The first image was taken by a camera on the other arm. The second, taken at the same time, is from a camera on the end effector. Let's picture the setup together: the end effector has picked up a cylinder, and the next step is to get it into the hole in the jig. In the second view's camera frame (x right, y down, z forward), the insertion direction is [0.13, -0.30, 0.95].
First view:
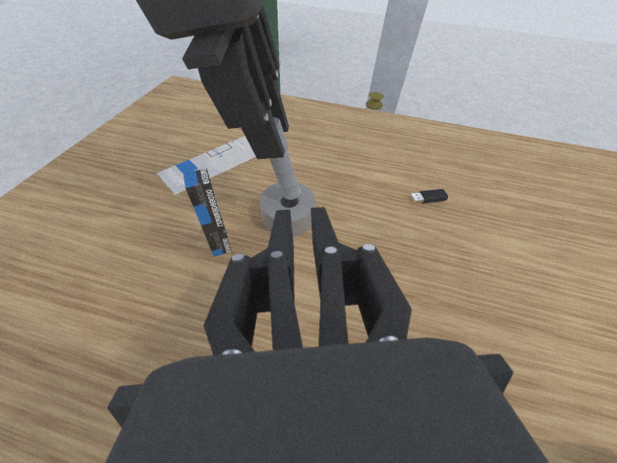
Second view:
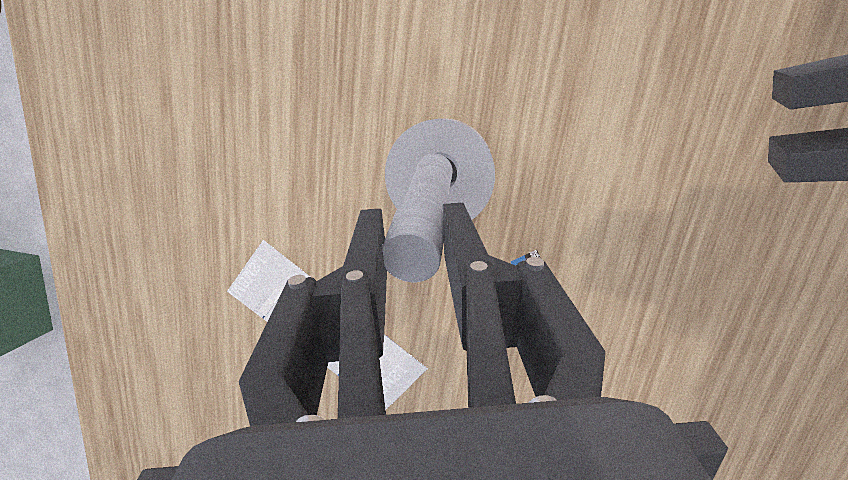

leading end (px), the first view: (292, 193)
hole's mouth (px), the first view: (289, 200)
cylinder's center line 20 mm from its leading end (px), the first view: (286, 178)
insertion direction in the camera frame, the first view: [-0.04, 0.62, 0.78]
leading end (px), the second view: (434, 170)
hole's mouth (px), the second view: (439, 174)
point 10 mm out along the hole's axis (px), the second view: (437, 177)
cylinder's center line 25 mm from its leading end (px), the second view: (428, 192)
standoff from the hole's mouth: 8.2 mm
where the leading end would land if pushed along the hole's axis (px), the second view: (436, 168)
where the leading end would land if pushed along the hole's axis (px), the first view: (292, 199)
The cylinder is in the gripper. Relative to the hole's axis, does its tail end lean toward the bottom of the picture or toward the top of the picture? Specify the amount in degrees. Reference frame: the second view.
15 degrees down
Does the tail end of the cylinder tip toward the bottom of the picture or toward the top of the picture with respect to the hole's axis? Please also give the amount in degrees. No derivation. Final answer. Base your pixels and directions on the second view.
15 degrees down
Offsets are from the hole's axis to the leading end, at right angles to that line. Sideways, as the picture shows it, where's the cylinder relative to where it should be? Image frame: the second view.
Too far left
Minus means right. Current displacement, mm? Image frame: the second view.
1.7 mm
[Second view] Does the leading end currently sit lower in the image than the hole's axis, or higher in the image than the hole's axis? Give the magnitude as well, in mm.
3.0 mm higher
